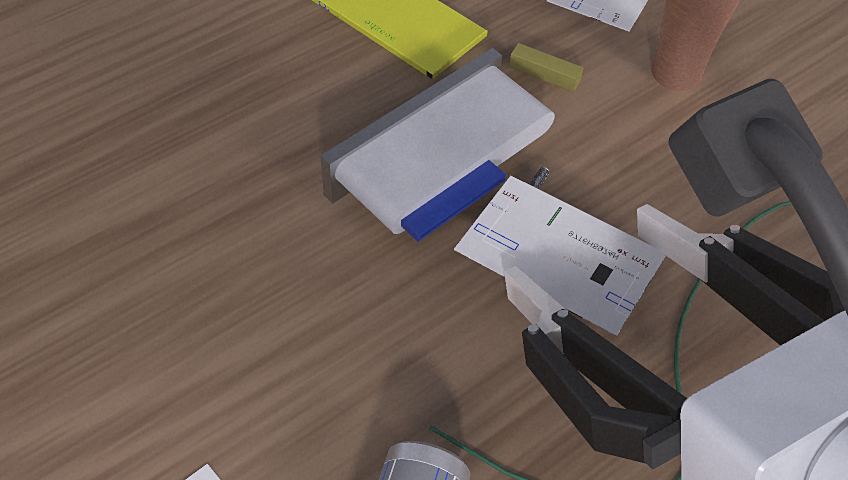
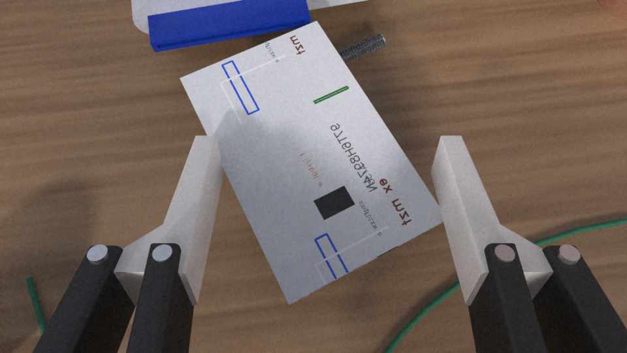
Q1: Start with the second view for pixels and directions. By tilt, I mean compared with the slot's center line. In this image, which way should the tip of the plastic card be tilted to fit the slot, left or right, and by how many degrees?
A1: Right, 16 degrees
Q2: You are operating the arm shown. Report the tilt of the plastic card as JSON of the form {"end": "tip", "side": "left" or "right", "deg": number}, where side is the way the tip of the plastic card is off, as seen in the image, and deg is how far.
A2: {"end": "tip", "side": "left", "deg": 16}
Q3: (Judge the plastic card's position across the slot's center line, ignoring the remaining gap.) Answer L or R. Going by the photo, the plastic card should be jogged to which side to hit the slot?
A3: L
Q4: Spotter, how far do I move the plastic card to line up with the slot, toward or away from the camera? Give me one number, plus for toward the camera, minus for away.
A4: -0.9 mm
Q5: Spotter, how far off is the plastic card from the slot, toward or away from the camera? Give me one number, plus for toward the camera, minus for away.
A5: +0.9 mm
